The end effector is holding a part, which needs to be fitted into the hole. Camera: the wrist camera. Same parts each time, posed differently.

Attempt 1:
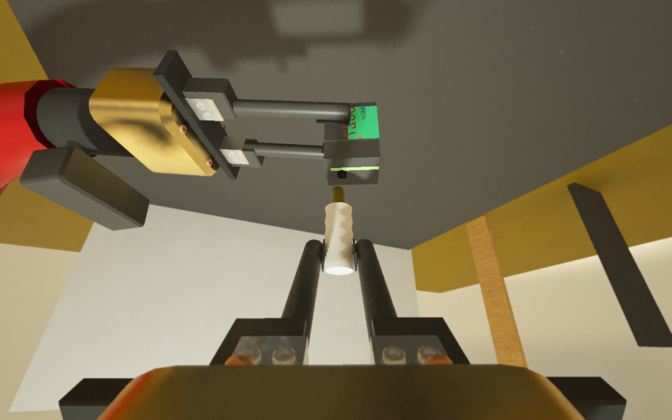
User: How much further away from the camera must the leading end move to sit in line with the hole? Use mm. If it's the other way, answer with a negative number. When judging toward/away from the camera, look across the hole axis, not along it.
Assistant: -0.7
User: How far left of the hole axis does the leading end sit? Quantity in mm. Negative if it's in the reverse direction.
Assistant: +2.2
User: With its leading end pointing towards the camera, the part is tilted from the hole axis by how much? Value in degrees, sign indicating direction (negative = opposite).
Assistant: -1
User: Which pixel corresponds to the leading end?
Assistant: [338, 190]
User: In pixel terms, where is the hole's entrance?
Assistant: [342, 174]

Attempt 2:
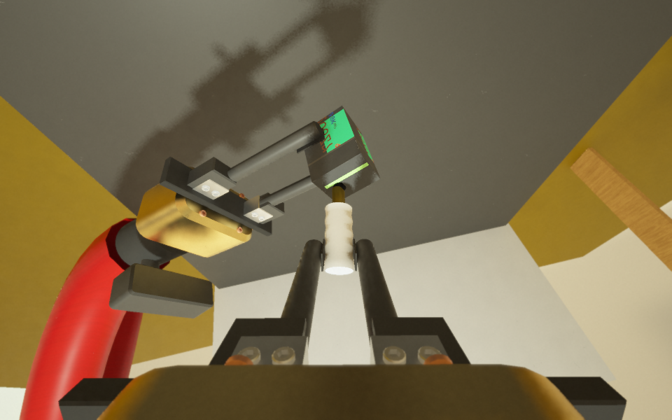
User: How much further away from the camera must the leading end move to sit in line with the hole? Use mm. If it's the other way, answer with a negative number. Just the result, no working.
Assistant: -0.6
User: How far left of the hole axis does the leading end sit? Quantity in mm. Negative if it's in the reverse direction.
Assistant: +1.2
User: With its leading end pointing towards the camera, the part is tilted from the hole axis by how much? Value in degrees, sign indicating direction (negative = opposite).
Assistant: +5
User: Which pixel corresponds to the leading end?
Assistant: [338, 190]
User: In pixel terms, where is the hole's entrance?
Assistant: [339, 187]

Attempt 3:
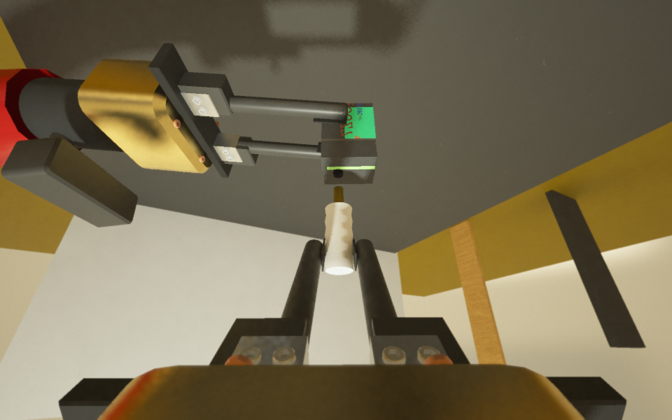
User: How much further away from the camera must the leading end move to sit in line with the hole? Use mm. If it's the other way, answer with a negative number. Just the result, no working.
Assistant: -0.1
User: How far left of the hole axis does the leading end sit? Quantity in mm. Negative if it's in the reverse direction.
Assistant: 0.0
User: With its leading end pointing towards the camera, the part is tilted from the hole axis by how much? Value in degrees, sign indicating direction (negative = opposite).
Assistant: 0
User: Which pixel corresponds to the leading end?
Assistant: [338, 190]
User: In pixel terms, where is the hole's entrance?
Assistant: [338, 173]

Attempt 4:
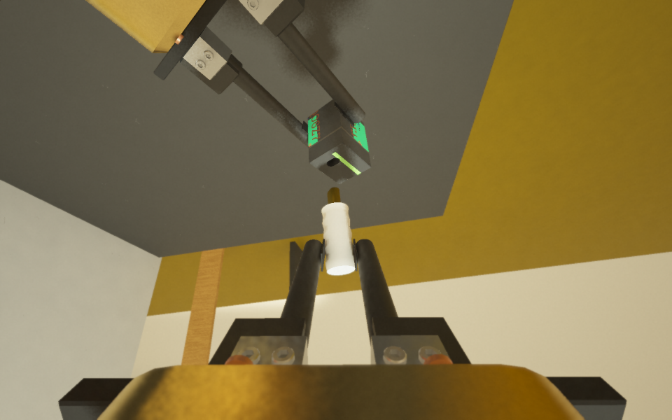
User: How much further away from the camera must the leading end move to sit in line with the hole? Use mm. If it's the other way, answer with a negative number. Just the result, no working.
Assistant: +2.3
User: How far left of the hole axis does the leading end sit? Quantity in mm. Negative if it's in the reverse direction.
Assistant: +1.6
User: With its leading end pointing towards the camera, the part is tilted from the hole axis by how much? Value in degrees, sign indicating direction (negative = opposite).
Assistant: +1
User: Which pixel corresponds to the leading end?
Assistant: [333, 191]
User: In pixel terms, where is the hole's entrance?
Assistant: [333, 162]

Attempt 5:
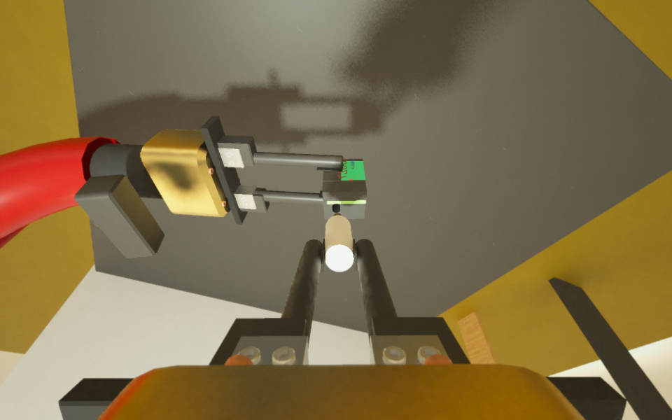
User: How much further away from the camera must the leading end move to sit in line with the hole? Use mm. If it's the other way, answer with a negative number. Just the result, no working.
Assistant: +13.1
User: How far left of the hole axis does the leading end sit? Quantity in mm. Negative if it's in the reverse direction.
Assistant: -1.0
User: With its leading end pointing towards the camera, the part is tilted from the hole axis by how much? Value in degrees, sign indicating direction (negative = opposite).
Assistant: -22
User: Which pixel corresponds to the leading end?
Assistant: [337, 219]
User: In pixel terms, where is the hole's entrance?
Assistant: [336, 208]

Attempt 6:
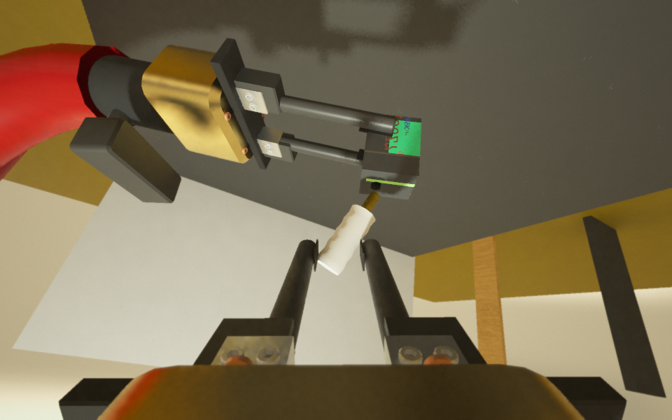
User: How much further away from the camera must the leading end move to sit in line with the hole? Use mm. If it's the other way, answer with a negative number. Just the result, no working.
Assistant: +7.7
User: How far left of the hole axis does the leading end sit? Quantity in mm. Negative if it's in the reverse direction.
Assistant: -0.4
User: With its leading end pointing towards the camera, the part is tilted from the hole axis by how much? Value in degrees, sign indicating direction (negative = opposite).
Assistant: +4
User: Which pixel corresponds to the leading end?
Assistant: [375, 195]
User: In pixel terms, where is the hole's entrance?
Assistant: [375, 185]
